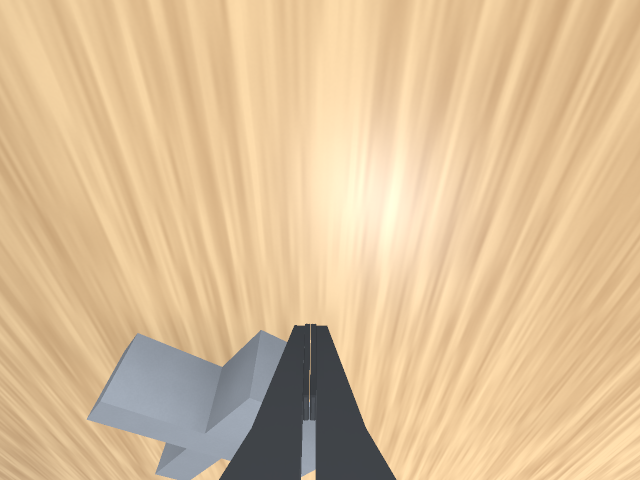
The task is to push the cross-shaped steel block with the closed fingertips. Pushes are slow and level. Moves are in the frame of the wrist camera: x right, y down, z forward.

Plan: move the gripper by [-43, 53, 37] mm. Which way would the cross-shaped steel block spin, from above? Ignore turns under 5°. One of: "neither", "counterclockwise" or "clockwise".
neither
